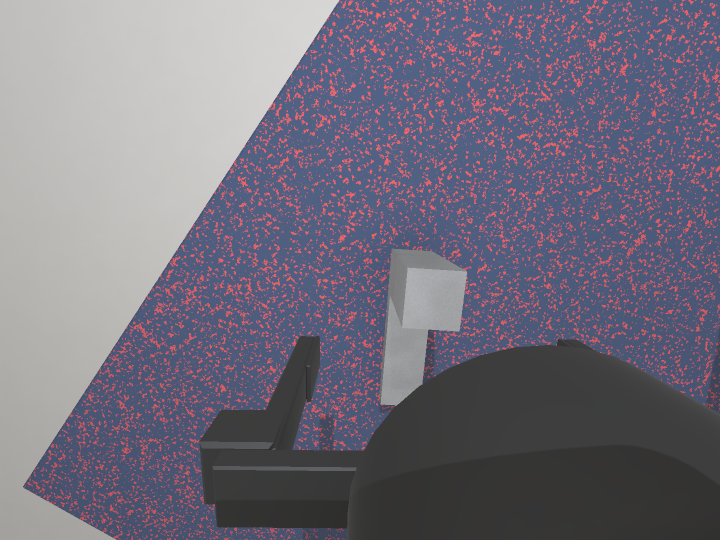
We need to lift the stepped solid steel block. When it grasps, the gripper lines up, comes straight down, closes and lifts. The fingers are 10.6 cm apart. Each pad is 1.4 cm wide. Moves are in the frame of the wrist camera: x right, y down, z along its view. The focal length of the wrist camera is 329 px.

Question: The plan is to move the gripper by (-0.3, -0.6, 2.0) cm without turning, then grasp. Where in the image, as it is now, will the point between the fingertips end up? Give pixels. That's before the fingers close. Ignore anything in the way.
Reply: (422, 330)

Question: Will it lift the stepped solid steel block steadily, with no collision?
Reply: Yes
